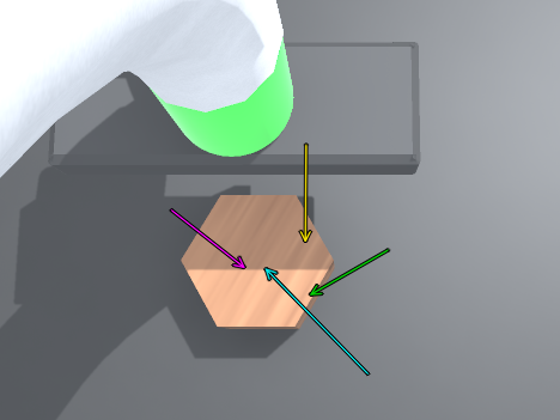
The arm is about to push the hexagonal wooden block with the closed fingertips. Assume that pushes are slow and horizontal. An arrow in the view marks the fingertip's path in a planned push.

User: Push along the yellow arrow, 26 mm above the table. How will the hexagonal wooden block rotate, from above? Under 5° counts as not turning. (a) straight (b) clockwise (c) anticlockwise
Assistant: b
